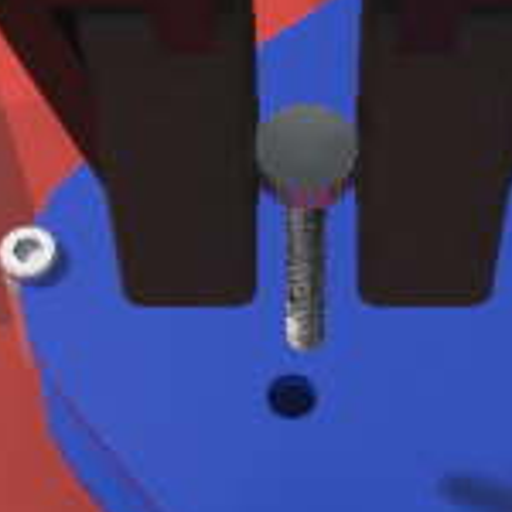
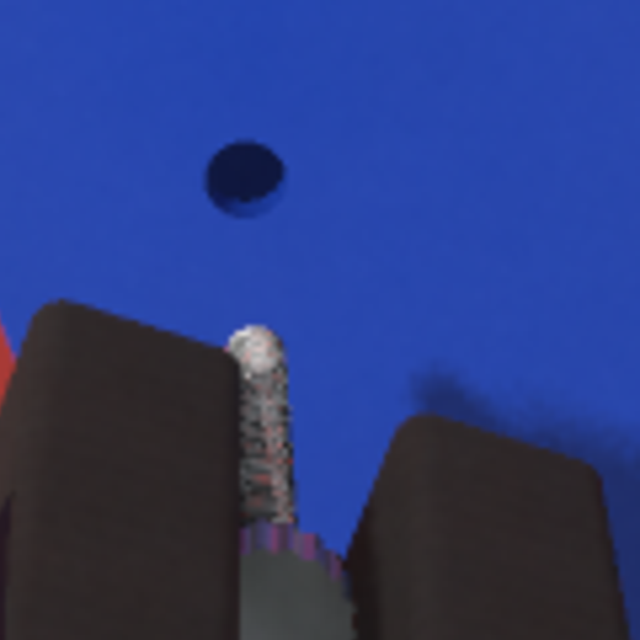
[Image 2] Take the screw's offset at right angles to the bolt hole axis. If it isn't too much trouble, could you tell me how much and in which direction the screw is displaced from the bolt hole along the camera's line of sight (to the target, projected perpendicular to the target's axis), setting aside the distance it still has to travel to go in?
2.8 mm away from the camera
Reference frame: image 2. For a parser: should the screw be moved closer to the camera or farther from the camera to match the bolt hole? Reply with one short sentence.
It should be moved closer to the camera.
